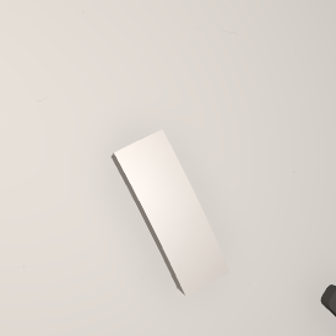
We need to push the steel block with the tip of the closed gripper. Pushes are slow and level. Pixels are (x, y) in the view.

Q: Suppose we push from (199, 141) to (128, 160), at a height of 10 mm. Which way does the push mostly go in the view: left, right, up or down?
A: left

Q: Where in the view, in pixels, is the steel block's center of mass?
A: (171, 213)

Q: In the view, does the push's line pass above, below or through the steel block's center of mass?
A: Above it

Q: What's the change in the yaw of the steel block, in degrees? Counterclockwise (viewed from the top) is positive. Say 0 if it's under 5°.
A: 31
